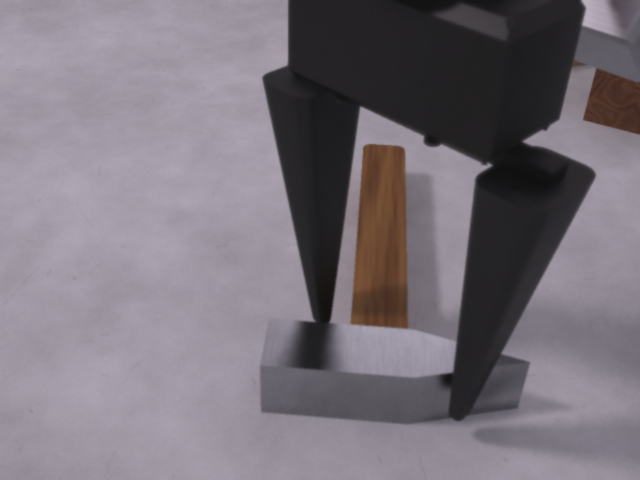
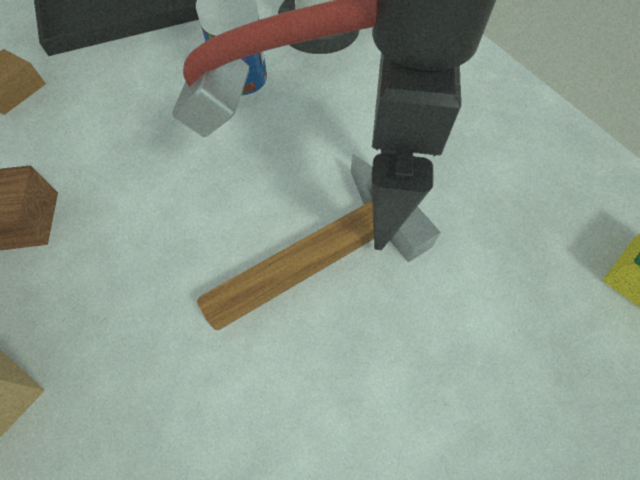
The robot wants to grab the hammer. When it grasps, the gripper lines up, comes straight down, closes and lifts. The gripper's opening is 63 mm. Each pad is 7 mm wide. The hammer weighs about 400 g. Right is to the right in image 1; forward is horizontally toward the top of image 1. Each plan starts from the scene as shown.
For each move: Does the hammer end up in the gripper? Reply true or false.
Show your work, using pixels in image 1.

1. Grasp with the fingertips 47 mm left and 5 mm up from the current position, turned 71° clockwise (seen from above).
Open fingertips: (218, 409) and (301, 303)
Their height above the table: 16 mm
Way in: clear.
The fingers overlap it by 9 mm from their tips.
They meet a corner or a slope.
That's too steep for friction to hold.
Answer: false

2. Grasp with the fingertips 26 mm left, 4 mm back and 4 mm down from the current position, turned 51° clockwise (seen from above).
Open fingertips: (308, 444) and (326, 323)
Their height above the table: 7 mm
Way in: clear.
The fingers overlap it by 18 mm from their tips.
Width at the pads: 24 mm
Once gripped, the pads press on it head-on.
Weight: about 400 g
Center of mass: (369, 358), 20 mm horizontally from the middle of where it's gripped
The pads can hold that.
Answer: true

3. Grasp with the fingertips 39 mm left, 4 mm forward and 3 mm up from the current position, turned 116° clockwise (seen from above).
Open fingertips: (203, 368) and (361, 333)
Their height above the table: 14 mm
Way in: a finger hits the hammer at (362, 319).
Answer: false
